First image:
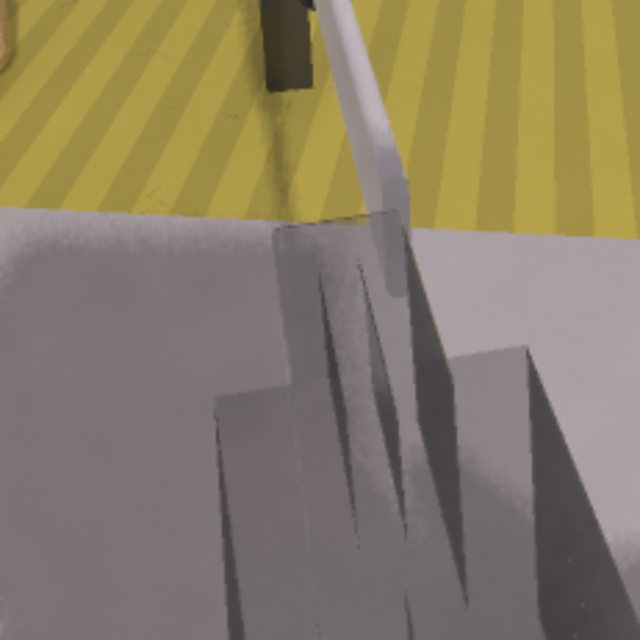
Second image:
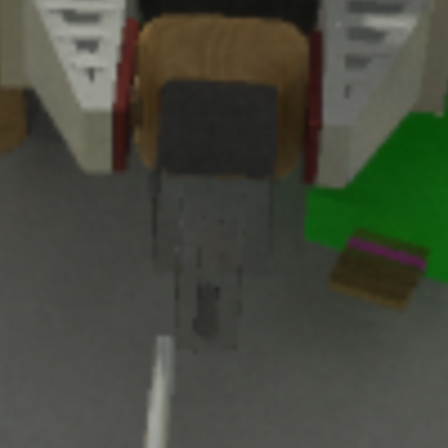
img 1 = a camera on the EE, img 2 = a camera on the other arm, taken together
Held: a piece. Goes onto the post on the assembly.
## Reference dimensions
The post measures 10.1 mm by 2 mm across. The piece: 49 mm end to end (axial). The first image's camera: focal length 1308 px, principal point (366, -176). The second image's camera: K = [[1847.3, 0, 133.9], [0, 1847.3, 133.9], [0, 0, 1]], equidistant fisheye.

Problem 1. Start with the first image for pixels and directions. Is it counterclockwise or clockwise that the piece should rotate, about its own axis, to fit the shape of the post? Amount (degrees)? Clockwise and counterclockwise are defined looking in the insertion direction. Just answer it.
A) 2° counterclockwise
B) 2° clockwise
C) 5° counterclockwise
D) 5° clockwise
B
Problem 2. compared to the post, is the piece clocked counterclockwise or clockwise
counterclockwise
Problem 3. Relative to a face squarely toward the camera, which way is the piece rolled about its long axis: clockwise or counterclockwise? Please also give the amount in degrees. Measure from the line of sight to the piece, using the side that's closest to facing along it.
Clockwise, 6°
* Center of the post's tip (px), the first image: (397, 237)
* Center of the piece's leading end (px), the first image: (345, 327)
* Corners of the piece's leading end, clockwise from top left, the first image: (269, 226), (400, 206), (417, 421), (292, 442)
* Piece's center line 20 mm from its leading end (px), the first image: (400, 584)
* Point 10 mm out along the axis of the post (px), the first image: (422, 327)
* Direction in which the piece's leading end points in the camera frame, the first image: [-0.15, -0.28, 0.95]
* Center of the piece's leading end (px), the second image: (206, 311)
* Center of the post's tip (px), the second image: (164, 361)
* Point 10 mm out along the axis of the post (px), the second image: (170, 303)
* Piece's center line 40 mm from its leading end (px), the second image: (220, 110)
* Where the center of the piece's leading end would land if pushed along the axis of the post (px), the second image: (202, 363)
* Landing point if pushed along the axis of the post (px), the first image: (329, 245)
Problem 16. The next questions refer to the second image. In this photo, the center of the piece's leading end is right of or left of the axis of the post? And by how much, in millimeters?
Right, 4.9 mm
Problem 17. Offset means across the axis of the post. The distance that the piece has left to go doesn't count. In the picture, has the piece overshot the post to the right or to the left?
It has overshot to the right.
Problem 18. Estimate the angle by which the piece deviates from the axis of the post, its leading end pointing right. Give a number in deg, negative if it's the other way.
1
